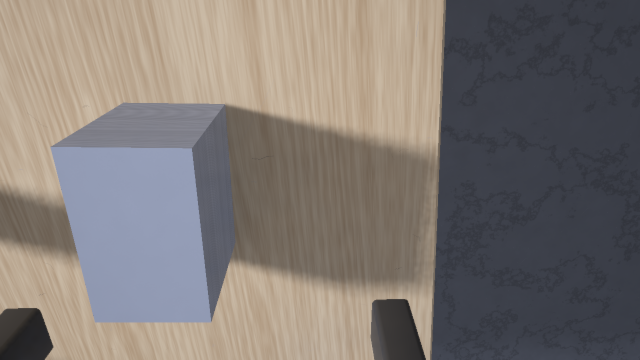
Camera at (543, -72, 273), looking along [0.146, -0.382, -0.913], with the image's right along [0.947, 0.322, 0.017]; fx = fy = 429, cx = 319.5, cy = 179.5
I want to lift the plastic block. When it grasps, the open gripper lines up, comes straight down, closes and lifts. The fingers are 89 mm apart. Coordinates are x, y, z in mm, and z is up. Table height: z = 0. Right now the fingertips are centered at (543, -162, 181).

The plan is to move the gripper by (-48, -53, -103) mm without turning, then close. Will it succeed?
Yes
